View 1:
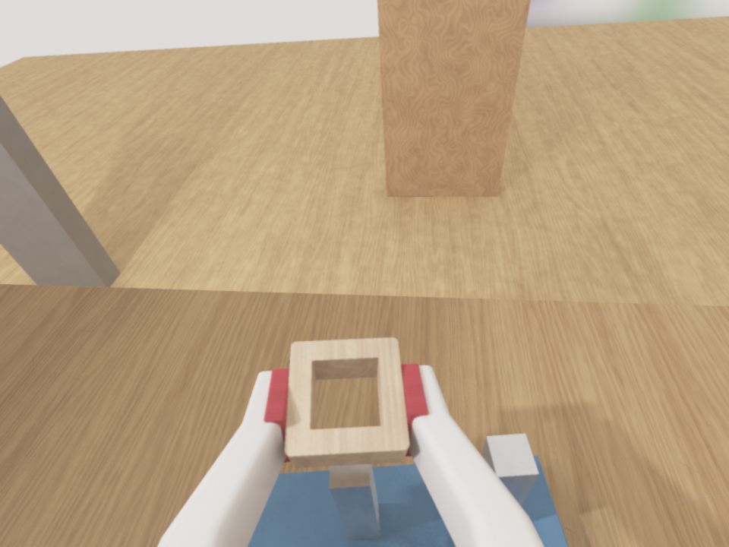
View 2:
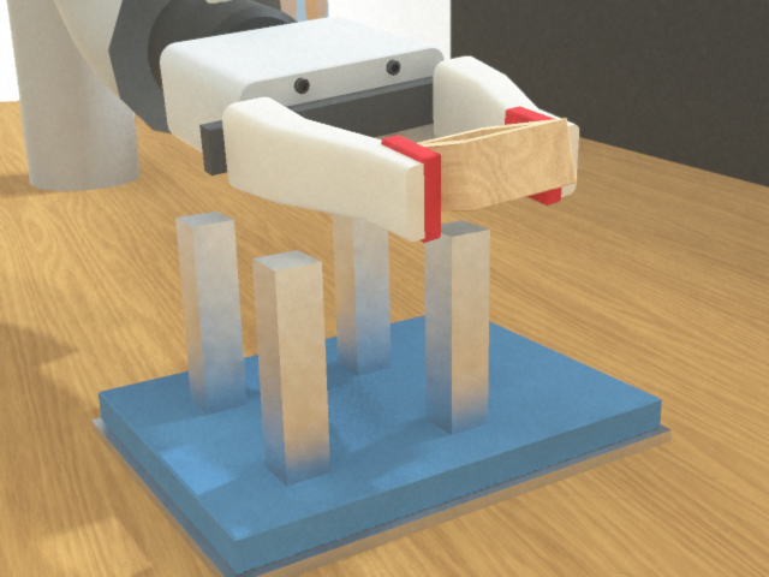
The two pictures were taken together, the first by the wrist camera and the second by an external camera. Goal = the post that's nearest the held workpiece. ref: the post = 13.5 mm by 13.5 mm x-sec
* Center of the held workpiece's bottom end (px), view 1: (347, 409)
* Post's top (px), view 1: (349, 465)
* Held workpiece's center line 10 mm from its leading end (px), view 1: (346, 399)
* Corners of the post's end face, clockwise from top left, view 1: (330, 447), (368, 444), (370, 485), (329, 488)
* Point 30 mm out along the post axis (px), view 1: (338, 424)
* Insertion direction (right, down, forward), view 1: [0.08, 0.72, 0.69]
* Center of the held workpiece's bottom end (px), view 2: (485, 196)
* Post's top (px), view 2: (456, 228)
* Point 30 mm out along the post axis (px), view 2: (457, 124)
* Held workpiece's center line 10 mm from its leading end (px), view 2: (479, 160)
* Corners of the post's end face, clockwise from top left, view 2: (424, 227), (462, 220), (490, 229), (451, 236)
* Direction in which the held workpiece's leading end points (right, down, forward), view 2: [0.19, 0.96, 0.19]
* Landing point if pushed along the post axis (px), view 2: (485, 239)
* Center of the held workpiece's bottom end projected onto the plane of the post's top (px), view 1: (351, 425)
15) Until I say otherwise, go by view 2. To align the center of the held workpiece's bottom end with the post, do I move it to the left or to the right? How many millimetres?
8.1 mm left
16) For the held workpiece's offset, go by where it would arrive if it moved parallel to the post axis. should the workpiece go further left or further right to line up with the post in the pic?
further left
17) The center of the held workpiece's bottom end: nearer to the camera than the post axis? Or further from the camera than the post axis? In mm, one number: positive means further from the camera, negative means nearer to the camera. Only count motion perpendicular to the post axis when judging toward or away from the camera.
-12.0
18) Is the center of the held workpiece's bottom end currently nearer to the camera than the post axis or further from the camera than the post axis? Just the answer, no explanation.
Nearer
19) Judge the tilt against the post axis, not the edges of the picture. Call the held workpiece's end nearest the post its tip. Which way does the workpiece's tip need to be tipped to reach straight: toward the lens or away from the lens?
Away from the lens, by 6°.
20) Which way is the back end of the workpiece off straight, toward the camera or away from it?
Away from the camera, by 6°.
